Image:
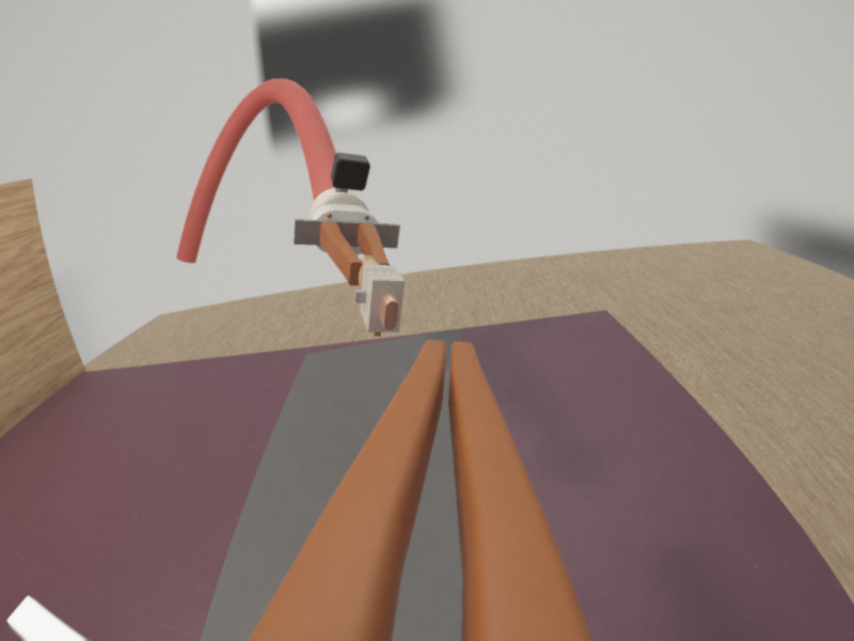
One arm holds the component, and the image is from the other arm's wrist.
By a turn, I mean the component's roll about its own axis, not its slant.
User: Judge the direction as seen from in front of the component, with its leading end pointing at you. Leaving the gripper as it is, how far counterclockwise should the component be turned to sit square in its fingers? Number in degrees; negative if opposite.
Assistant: 0
